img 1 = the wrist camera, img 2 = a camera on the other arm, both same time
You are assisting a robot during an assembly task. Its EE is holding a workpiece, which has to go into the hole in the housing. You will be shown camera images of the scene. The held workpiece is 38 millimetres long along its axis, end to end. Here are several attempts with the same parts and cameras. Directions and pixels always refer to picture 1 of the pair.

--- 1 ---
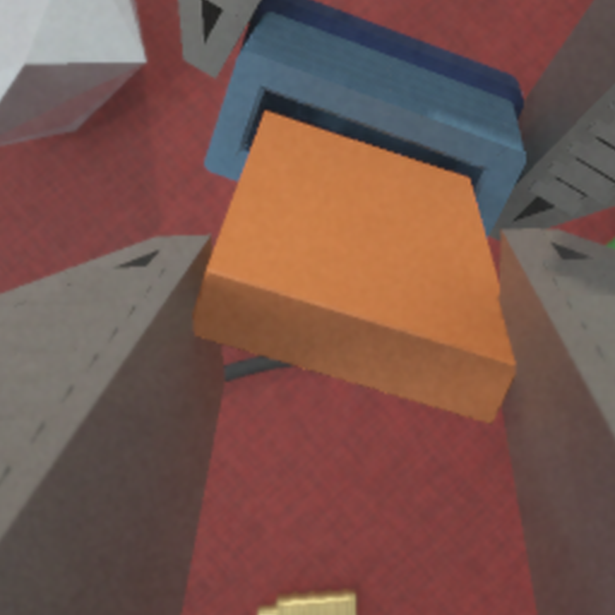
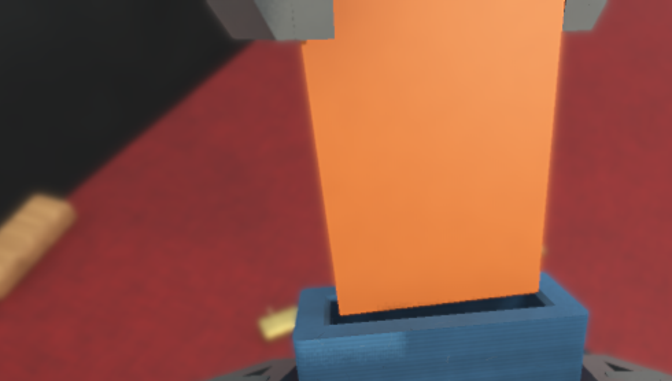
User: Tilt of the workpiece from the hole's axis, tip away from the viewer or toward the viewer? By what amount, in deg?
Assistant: Away, 5°
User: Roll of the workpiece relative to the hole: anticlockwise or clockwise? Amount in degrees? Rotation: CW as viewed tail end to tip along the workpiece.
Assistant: Anticlockwise, 1°
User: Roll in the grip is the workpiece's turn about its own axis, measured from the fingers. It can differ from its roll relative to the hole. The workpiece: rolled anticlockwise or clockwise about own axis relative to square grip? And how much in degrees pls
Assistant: Clockwise, 21°
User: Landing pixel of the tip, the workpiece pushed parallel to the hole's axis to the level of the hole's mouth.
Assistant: [360, 164]

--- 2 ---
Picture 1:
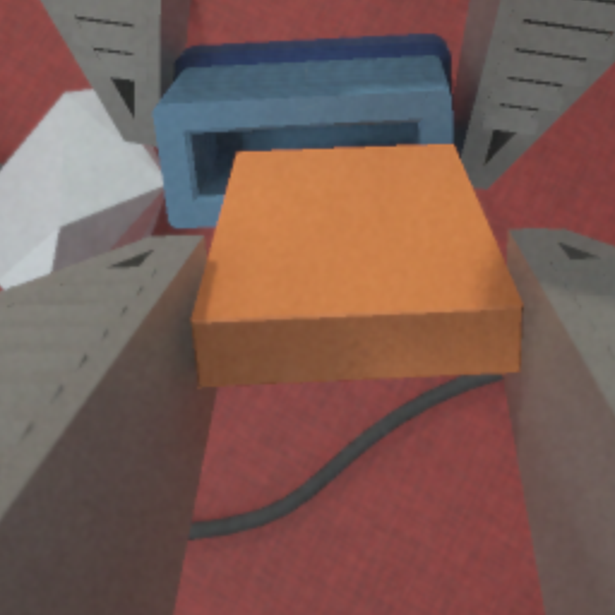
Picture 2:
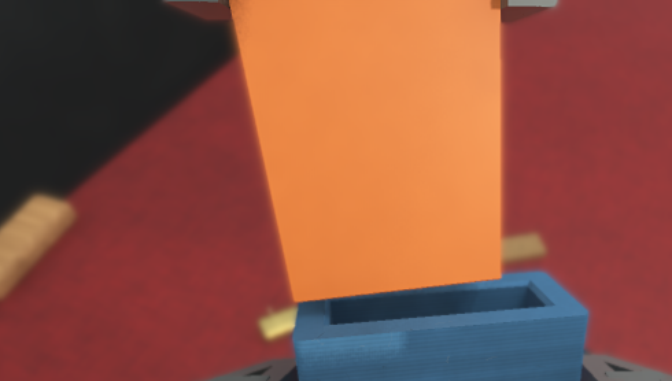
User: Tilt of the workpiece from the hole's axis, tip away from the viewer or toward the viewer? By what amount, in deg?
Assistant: Away, 2°
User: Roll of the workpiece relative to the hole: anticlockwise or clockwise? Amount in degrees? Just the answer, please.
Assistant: Clockwise, 2°
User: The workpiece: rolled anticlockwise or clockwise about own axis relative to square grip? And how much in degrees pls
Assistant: 0°
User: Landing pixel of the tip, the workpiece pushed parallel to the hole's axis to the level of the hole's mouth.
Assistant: [346, 162]

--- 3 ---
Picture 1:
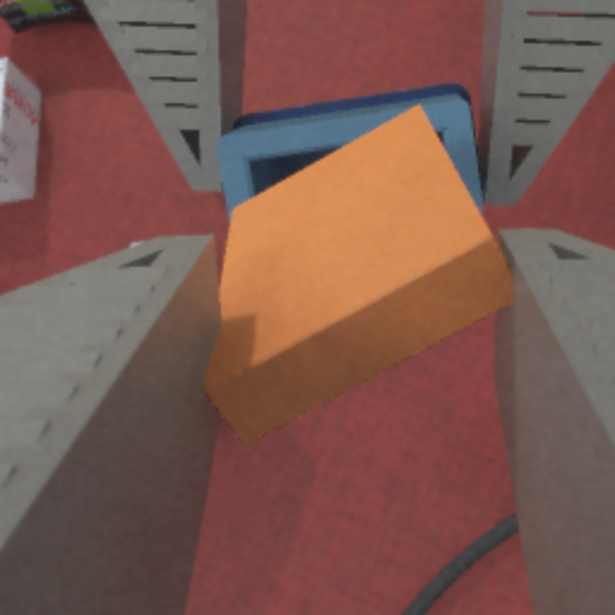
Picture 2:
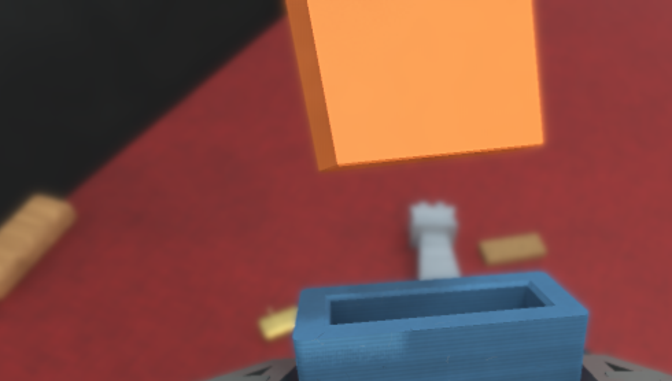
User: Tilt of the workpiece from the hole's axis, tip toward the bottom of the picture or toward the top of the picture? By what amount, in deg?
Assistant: Up, 11°
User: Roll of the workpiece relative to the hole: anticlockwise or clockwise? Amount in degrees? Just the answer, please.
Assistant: Anticlockwise, 21°
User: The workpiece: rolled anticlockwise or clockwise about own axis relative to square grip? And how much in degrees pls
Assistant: Anticlockwise, 28°
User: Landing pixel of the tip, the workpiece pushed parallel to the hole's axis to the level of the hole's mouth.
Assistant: [347, 158]

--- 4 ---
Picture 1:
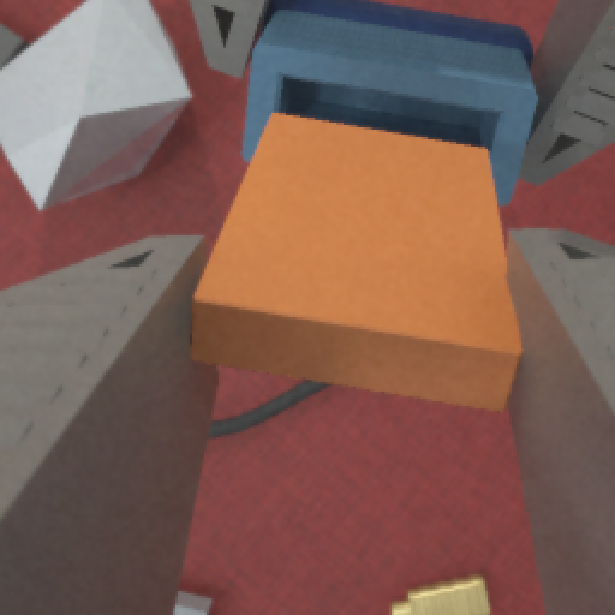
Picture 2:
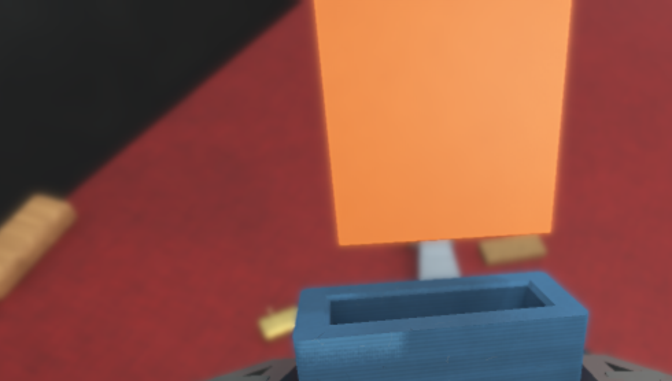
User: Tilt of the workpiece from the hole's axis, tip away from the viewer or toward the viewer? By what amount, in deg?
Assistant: 0°
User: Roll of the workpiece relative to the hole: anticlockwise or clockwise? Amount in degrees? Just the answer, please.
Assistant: 0°
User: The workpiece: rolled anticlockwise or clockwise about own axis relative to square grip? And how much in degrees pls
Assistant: Clockwise, 10°
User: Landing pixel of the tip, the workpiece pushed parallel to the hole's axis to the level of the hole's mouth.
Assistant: [379, 124]

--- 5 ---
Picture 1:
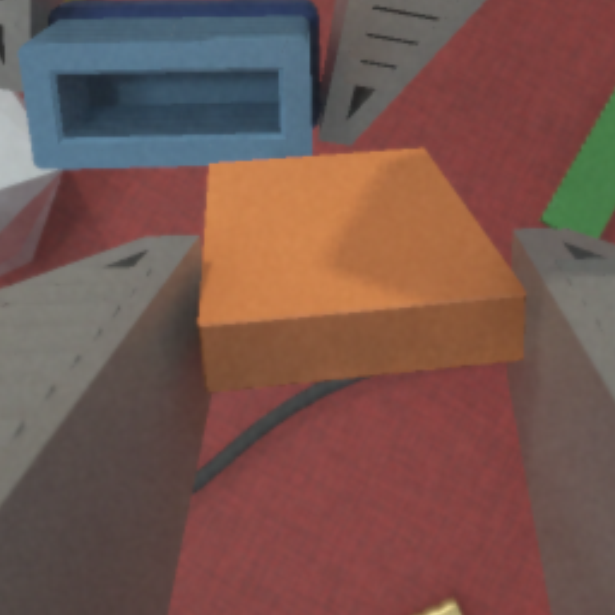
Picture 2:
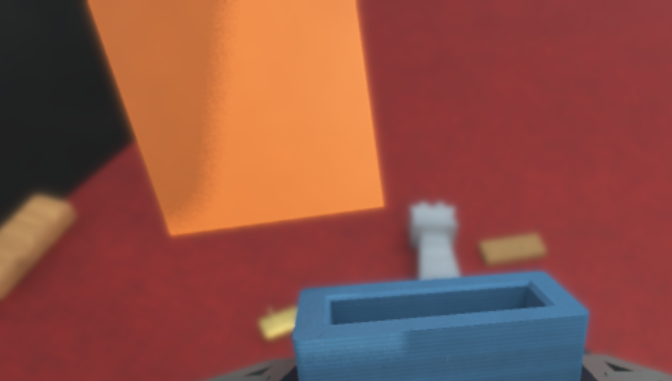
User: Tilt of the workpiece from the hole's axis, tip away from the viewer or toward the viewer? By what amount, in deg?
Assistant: Away, 3°
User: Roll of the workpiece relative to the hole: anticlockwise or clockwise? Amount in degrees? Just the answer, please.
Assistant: Anticlockwise, 1°
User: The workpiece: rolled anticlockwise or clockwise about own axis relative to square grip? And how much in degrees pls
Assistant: 0°
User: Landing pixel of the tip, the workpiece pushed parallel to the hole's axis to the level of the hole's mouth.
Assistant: [317, 150]

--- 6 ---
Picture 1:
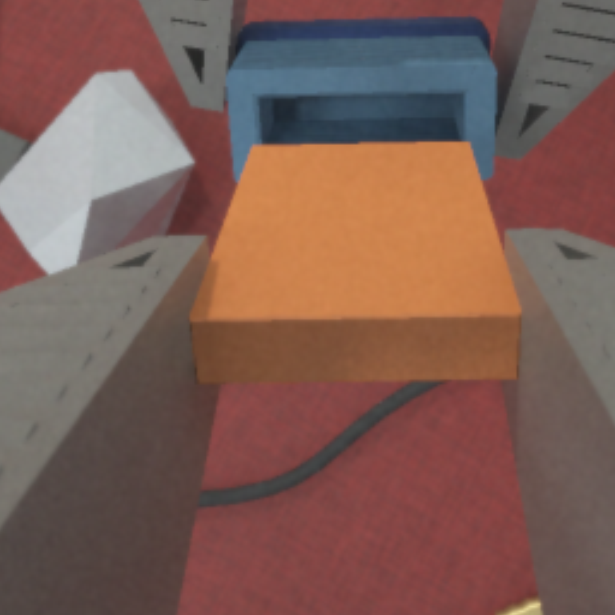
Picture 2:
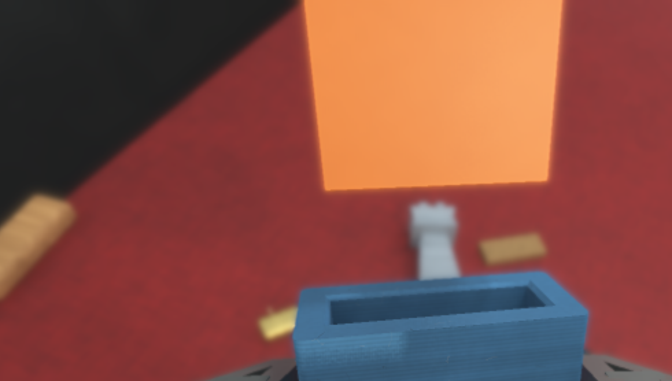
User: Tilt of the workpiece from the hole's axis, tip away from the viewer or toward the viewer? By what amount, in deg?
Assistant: 0°
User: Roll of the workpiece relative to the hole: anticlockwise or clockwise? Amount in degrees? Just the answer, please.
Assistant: 0°
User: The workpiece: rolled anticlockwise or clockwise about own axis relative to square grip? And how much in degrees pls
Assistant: 0°
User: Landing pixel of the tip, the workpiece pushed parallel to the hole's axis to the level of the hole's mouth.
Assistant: [362, 126]
